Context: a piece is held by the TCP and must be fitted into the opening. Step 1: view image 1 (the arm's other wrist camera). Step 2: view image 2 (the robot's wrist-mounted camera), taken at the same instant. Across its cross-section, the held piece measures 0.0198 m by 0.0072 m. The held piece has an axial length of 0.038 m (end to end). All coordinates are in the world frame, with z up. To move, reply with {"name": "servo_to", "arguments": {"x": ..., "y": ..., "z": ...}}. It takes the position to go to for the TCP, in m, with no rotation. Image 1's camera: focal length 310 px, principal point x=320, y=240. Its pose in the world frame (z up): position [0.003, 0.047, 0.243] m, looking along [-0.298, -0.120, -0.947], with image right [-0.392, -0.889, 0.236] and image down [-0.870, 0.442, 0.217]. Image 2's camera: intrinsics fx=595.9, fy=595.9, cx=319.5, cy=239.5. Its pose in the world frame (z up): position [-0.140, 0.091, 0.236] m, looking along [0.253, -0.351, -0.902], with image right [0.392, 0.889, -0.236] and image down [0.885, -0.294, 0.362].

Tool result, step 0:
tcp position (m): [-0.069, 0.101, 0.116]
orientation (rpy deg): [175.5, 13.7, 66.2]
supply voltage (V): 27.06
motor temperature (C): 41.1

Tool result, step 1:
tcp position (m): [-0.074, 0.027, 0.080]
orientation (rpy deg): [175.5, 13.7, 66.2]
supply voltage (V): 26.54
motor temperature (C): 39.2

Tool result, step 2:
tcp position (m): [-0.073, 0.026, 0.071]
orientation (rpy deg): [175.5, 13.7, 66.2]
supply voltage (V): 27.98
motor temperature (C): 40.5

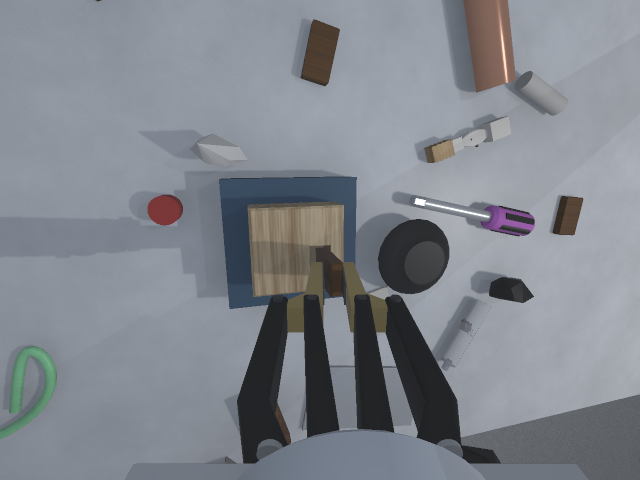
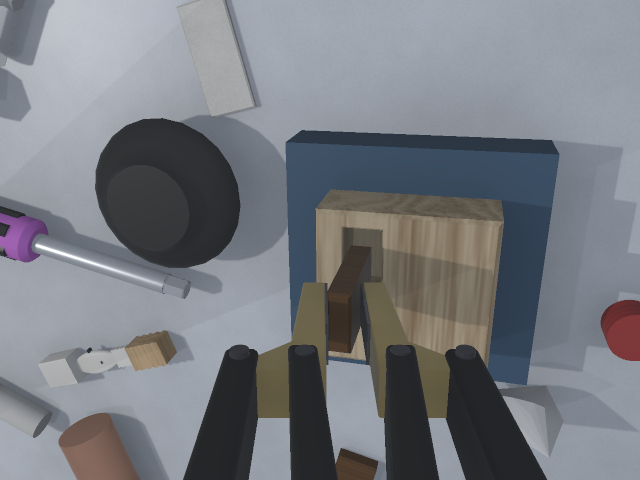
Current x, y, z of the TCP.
[-0.073, 0.026, 0.071]

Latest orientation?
[175.5, 13.7, 66.2]

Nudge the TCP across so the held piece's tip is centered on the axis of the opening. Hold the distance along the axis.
{"name": "servo_to", "arguments": {"x": -0.075, "y": 0.027, "z": 0.071}}

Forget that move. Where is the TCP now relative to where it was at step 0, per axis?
[-0.004, -0.075, -0.045]
